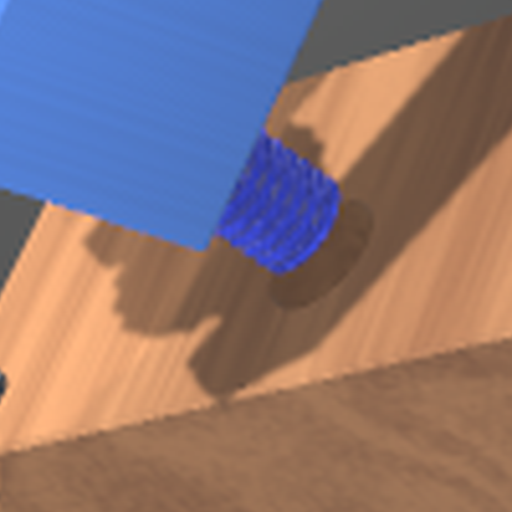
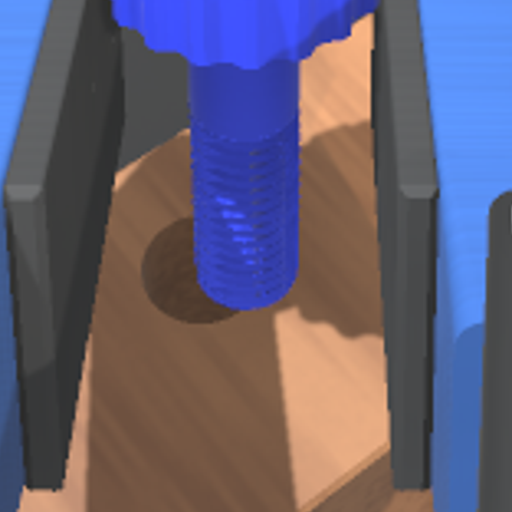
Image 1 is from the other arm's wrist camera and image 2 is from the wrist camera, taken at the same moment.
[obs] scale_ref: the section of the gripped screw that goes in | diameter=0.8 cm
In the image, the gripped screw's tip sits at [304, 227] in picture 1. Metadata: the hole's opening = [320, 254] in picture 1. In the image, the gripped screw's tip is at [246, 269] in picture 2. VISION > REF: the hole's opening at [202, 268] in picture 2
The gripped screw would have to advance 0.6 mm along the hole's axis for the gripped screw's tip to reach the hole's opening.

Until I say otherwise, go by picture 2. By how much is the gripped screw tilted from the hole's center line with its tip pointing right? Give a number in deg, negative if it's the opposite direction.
-1

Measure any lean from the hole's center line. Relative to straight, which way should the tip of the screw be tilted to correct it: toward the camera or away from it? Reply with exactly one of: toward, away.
away

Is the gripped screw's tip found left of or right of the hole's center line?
right

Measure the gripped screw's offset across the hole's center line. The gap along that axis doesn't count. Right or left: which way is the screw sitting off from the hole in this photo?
right
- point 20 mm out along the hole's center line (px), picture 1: [128, 75]
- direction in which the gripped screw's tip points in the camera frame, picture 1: [0.69, 0.55, 0.46]
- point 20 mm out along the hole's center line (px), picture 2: [190, 112]
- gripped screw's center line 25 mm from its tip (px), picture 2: [243, 32]
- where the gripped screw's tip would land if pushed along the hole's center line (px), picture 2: [247, 274]
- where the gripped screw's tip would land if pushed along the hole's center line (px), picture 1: [309, 232]
